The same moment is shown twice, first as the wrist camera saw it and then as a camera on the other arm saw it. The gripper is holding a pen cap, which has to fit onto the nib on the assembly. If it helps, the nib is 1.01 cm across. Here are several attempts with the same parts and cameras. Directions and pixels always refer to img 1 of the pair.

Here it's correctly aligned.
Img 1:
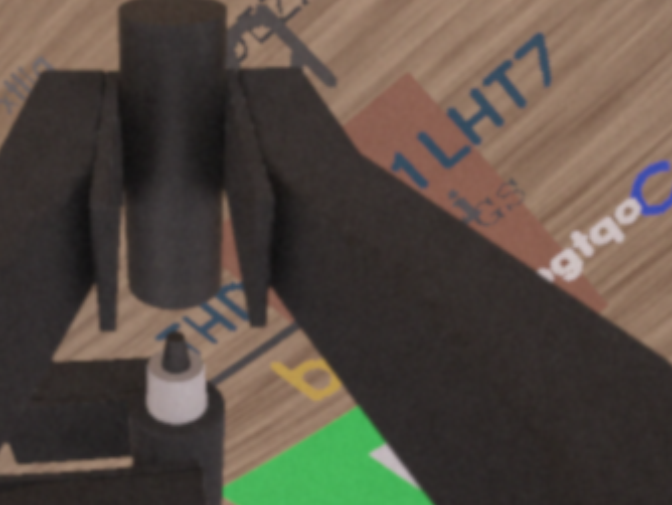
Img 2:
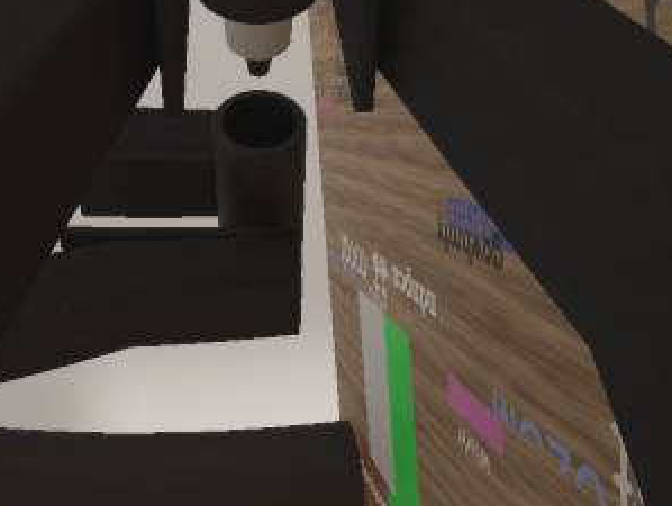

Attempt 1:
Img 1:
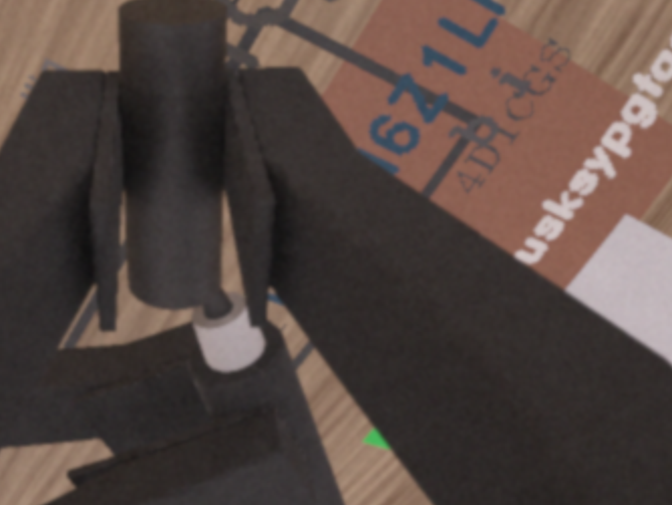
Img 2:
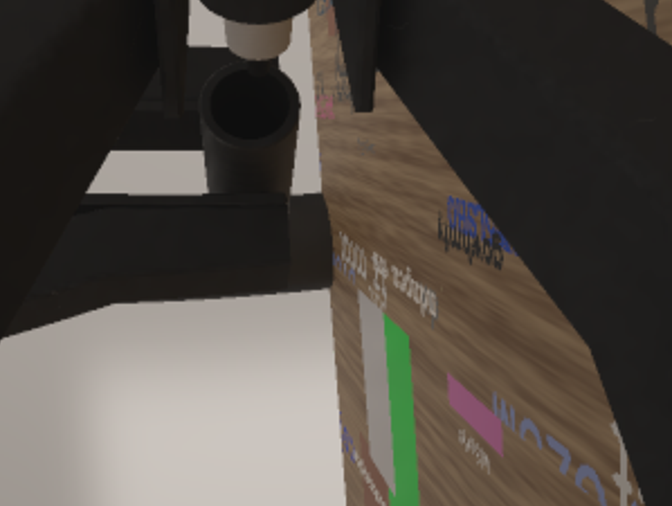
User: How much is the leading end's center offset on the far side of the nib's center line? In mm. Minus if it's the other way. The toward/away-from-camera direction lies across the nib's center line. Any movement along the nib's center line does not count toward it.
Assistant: -0.7
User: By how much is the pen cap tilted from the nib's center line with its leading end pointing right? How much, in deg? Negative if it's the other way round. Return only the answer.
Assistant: -18

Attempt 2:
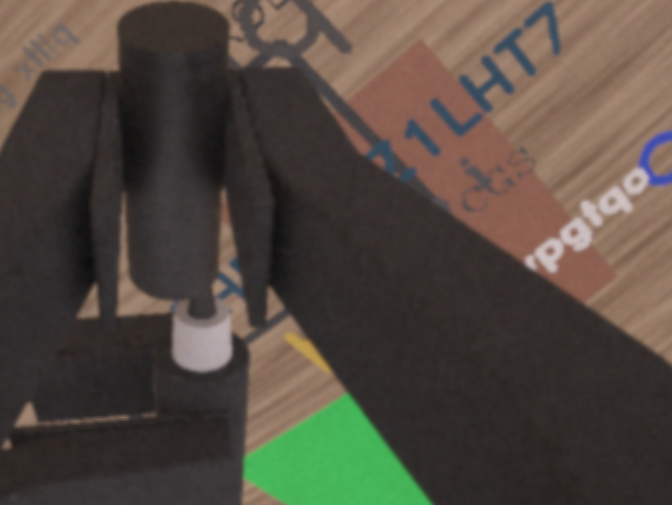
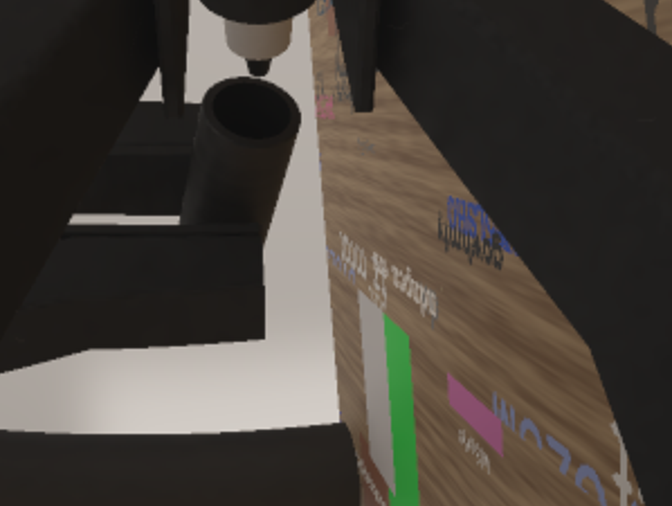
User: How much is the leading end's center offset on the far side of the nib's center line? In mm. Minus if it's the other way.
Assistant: -1.4
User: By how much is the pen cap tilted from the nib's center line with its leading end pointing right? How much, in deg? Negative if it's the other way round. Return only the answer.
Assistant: -1
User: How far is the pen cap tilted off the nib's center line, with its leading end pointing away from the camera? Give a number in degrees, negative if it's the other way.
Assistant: 10

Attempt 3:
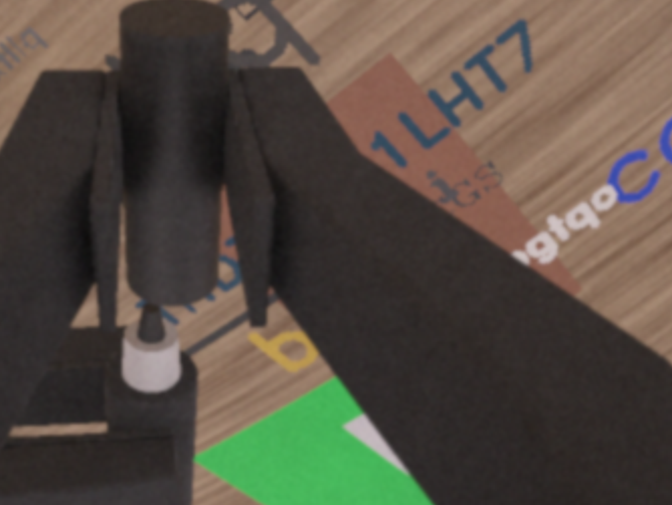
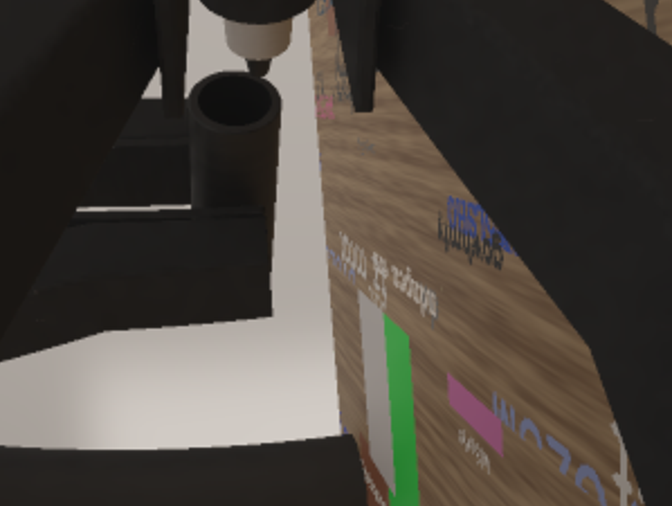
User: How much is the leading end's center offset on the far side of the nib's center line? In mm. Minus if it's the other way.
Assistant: -3.5
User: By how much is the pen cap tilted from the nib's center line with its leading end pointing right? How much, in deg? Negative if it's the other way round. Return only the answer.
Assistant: 1
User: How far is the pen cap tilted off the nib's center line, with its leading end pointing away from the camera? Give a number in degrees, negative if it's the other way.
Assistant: 2
